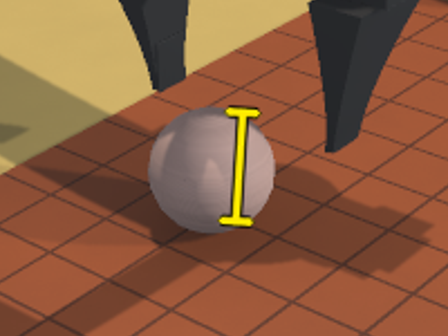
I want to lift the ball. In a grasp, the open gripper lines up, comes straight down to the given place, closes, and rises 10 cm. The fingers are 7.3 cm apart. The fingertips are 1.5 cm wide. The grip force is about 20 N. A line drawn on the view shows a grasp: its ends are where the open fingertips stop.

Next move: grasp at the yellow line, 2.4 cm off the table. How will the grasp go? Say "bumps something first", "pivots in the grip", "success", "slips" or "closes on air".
success
